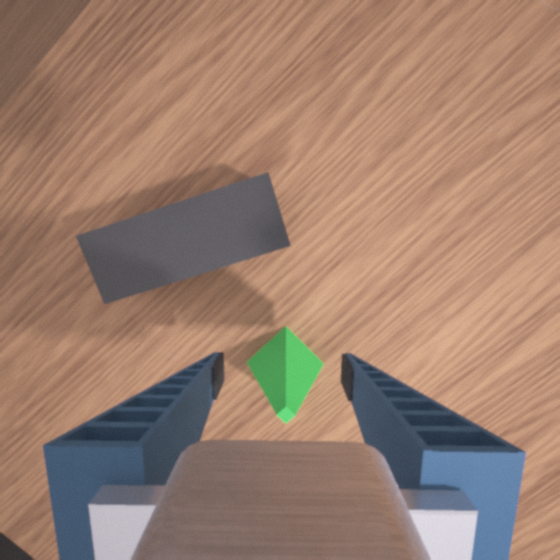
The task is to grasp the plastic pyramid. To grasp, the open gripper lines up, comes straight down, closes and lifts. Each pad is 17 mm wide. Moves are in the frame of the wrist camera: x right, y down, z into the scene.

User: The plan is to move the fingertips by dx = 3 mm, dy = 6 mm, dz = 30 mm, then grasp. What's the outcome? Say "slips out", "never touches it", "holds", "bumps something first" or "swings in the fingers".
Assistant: slips out

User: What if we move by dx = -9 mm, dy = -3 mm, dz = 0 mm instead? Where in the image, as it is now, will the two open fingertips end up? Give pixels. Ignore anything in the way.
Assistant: (207, 360) and (323, 361)

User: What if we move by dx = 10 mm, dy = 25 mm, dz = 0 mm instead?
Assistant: (243, 411) and (360, 412)

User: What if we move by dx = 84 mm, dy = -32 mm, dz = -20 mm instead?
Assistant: (394, 311) and (530, 312)

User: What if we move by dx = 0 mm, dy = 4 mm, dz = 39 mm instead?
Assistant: (235, 354) and (327, 355)

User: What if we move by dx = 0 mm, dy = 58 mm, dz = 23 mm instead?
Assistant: (231, 446) and (332, 448)

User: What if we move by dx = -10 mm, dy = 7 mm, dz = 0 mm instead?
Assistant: (206, 379) and (322, 381)

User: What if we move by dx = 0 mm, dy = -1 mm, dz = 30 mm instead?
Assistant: (233, 350) and (330, 351)
